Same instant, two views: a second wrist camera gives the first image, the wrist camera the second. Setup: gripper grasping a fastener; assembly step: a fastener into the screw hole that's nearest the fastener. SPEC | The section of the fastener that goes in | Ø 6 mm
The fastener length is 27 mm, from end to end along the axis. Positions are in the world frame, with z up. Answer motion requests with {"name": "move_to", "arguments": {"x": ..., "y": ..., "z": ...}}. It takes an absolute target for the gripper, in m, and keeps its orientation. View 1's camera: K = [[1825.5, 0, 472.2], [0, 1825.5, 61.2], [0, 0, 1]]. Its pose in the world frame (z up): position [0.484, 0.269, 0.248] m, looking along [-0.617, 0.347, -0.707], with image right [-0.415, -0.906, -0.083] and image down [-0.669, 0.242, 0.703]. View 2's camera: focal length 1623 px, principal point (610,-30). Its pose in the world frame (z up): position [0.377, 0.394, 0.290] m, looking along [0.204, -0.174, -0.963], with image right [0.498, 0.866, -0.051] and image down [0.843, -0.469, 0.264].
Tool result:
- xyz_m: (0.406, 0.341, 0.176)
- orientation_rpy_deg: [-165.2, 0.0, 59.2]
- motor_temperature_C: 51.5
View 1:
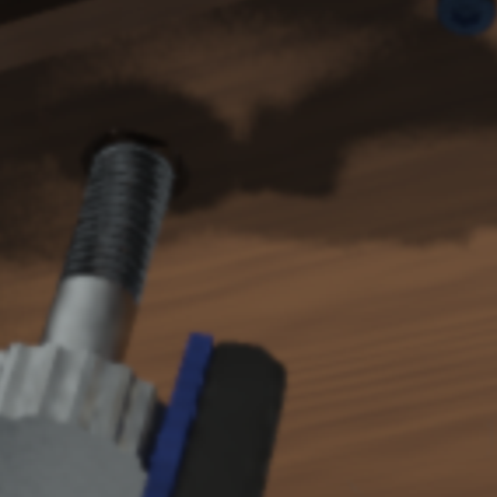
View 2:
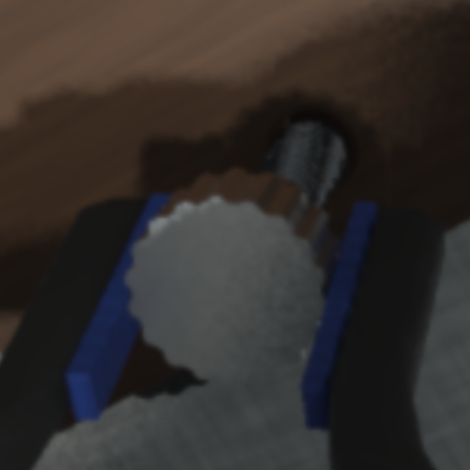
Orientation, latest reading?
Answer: [-165.2, 0.0, 59.2]
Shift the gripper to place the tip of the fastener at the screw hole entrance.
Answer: {"name": "move_to", "arguments": {"x": 0.406, "y": 0.341, "z": 0.176}}
